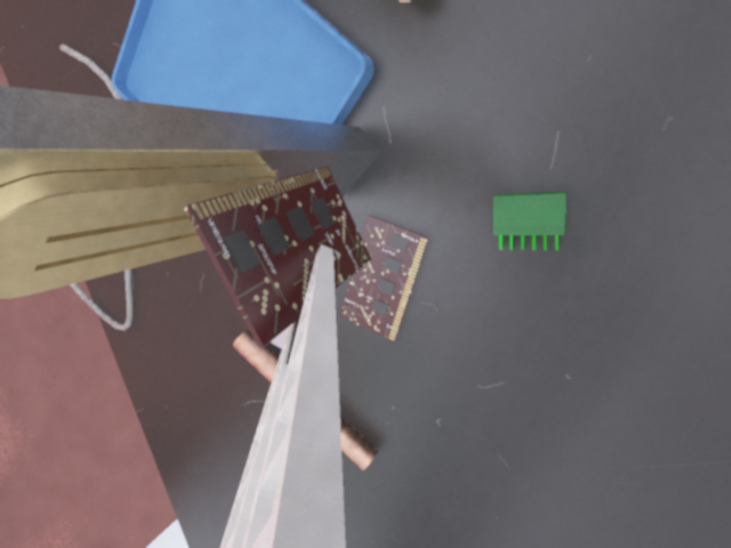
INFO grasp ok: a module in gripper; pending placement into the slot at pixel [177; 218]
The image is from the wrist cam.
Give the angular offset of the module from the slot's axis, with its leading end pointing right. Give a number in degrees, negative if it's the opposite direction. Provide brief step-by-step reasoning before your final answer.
Leading end at (271, 181)
20 mm back along its center line: (301, 242)
If it were straight, that would be at (314, 231)
The difference has a component of 15.5 px left
At about 3.34 px/mm, that's 15.5 / 3.34 = 4.6 mm
Its tail end leans asin(4.6 / 20) = 13° that way, so its leading end points right
Final answer: 13
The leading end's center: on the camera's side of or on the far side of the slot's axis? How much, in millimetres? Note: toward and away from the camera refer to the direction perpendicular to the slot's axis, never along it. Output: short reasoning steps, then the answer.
Leading end at (271, 181), slot at (177, 218)
Gap along the axis ≈ 6.6 mm
Pushed straight in, it lands at (257, 165)
Its miss has a component of 7.5 px away from the camera
Scale that way ≈ 1.64 px/mm
Offset = 7.5 / 1.64 = 4.6 mm
Final answer: far side, 4.6 mm
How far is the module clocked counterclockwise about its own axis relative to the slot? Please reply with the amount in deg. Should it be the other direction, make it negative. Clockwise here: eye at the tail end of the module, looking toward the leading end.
2
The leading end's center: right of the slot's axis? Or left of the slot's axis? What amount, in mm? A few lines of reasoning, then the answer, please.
Leading end at (271, 181), slot at (177, 218)
Gap along the axis ≈ 6.6 mm
Pushed straight in, it lands at (257, 165)
Its miss has a component of 95.4 px right
Scale that way ≈ 3.49 px/mm
Offset = 95.4 / 3.49 = 27.3 mm
Final answer: right, 27.3 mm
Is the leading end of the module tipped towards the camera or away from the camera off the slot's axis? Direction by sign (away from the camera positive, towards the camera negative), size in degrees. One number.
-18
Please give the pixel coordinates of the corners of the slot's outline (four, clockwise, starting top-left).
(52, 236), (256, 203), (253, 208), (49, 242)
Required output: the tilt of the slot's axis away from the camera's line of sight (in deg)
63°
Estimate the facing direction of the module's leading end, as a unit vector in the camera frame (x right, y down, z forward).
[-0.42, -0.89, -0.16]
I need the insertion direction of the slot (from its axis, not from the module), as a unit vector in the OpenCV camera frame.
[-0.66, -0.75, 0.12]
